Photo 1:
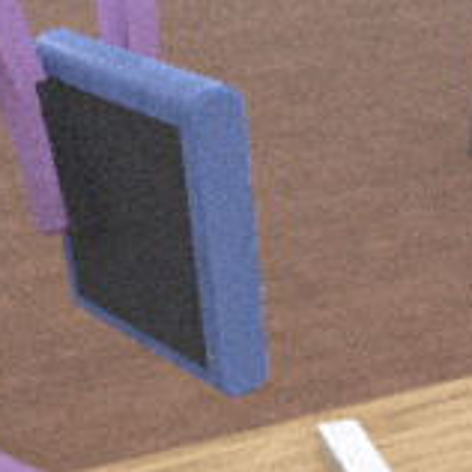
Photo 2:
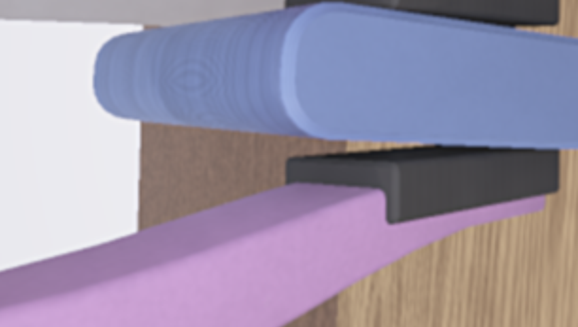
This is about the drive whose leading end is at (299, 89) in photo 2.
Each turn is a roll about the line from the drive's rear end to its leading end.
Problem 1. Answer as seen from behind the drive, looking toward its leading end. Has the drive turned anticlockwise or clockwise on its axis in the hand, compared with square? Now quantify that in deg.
4 degrees clockwise

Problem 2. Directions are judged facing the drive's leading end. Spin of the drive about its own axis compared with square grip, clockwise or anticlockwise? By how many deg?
4 degrees anticlockwise

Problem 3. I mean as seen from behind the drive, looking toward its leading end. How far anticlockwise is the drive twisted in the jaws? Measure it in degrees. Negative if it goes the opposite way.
-4

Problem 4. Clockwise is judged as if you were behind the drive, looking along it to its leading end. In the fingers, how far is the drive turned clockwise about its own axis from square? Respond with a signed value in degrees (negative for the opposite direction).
4
